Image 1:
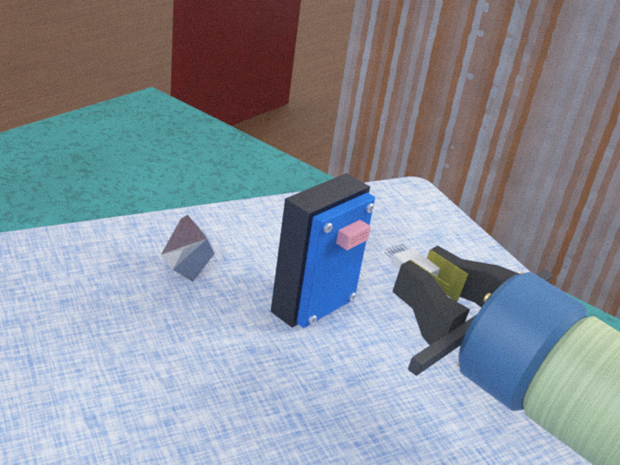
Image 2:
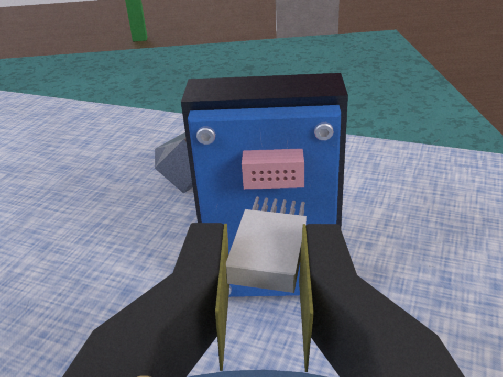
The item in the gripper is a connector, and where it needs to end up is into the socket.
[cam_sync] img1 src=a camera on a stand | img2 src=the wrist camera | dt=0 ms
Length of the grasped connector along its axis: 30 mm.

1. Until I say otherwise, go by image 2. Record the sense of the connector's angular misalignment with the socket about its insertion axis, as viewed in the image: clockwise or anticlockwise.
clockwise
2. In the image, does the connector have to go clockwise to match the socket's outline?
No.
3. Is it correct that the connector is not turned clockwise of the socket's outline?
No
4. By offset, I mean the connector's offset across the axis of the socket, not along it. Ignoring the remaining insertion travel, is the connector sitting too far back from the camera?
No.
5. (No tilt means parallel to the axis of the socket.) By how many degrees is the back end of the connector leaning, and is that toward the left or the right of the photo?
10°, toward the left.
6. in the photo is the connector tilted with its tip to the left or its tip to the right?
right
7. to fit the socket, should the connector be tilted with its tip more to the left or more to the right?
left
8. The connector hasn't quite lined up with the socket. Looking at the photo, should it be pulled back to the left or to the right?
It should be pulled back to the left.
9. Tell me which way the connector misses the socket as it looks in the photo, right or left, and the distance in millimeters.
Right, 1.8 millimeters
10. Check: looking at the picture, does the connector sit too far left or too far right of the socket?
Too far right
